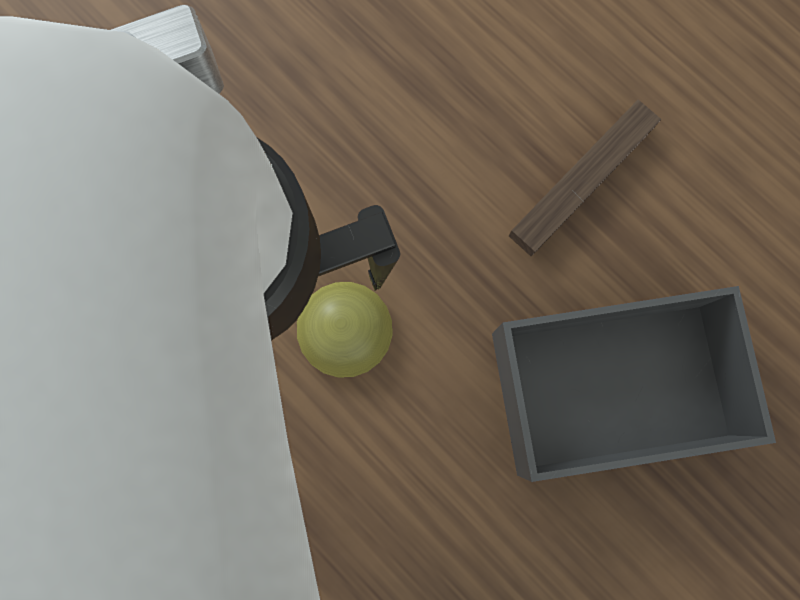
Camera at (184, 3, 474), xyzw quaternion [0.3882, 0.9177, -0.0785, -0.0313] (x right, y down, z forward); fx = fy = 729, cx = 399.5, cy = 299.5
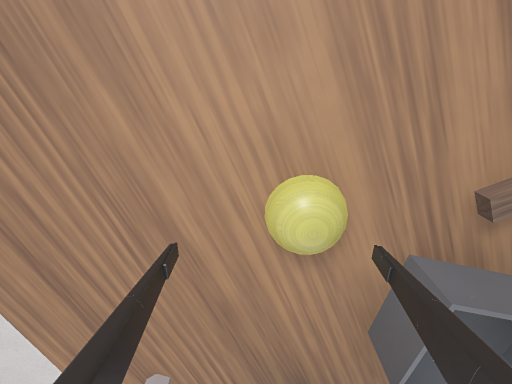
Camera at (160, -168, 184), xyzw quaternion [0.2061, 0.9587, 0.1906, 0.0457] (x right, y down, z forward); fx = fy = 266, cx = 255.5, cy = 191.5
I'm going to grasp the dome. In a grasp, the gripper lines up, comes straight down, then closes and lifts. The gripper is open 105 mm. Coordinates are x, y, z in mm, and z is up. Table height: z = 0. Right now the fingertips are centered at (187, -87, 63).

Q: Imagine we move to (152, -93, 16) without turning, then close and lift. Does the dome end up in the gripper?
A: No.

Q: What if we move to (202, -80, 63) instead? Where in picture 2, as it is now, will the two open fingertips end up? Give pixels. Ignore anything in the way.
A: (160, 268) and (347, 270)

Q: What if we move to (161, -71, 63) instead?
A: (234, 254) and (427, 257)

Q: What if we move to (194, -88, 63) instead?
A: (166, 252) and (359, 255)

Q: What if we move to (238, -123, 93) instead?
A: (10, 265) and (257, 268)

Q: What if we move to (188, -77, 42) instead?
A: (194, 241) and (361, 243)

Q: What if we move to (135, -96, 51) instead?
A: (257, 190) and (452, 192)

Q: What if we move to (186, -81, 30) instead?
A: (198, 226) and (356, 227)
